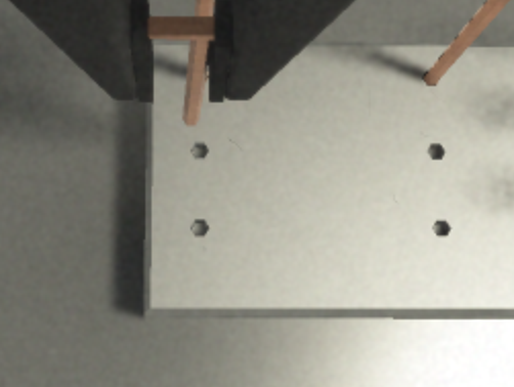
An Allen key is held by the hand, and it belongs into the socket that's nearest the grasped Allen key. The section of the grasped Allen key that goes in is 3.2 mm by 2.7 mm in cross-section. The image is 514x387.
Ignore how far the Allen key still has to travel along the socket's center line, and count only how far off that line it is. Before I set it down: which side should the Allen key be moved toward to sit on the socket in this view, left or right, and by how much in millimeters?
Right, 2.1 millimeters
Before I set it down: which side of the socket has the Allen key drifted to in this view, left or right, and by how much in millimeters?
Left, 2.1 millimeters
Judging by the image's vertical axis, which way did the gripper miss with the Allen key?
Up
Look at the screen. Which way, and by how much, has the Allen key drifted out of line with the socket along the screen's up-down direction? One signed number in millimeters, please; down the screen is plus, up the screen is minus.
-1.6 mm
